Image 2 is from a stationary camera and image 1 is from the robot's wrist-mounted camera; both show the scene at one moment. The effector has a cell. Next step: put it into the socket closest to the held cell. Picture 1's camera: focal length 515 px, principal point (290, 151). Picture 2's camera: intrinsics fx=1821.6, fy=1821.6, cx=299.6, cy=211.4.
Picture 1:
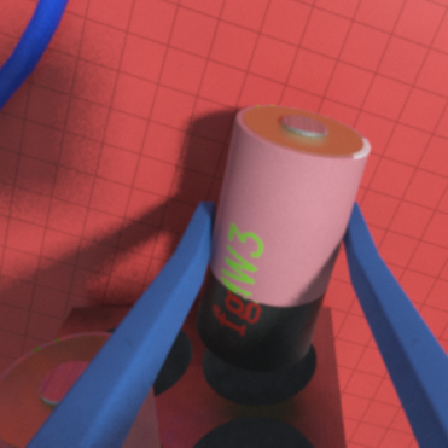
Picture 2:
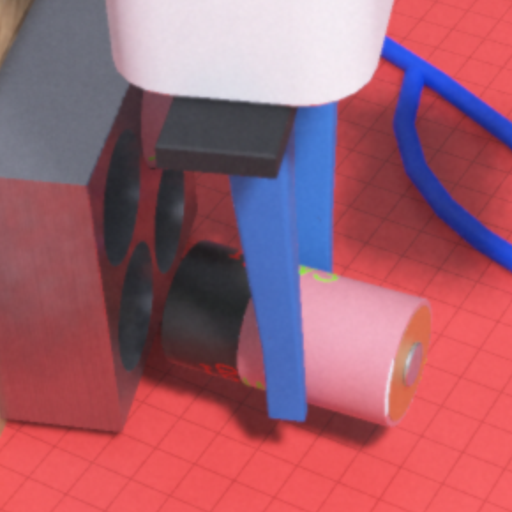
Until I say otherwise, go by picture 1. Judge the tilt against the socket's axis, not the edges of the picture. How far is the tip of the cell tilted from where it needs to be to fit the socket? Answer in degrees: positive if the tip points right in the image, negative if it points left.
-13°
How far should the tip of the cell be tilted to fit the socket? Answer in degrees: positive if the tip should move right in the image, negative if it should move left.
+13°
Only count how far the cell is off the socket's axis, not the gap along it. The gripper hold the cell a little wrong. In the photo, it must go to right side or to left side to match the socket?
Right side
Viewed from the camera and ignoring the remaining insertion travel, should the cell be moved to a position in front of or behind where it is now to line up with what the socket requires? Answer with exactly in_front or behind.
behind
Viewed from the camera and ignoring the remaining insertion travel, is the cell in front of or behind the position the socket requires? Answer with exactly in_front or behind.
in_front
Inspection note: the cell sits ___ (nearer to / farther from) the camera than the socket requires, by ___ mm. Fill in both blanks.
Nearer to, 3 mm
